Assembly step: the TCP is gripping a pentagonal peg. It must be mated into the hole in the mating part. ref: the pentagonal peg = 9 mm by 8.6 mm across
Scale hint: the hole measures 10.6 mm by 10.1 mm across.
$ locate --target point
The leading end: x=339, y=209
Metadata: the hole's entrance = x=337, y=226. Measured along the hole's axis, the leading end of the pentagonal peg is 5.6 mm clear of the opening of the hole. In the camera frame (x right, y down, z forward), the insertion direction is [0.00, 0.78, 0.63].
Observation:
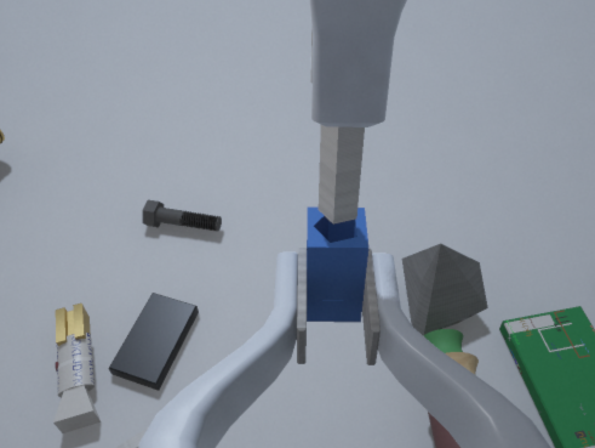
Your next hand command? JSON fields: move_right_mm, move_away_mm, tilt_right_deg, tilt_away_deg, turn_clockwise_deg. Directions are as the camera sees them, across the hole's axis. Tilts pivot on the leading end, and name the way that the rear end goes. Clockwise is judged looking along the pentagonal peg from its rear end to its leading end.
{"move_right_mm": -0.3, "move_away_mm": 0.3, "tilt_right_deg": 0, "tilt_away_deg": 0, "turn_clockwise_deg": 0}
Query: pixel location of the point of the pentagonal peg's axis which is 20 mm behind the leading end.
x=343, y=138
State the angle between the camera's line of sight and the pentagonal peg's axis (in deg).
47.1 degrees
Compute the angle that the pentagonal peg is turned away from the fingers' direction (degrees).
0.1 degrees
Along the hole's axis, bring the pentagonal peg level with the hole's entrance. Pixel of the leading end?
x=338, y=227
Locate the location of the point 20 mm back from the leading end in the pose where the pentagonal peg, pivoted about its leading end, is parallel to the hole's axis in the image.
x=343, y=138
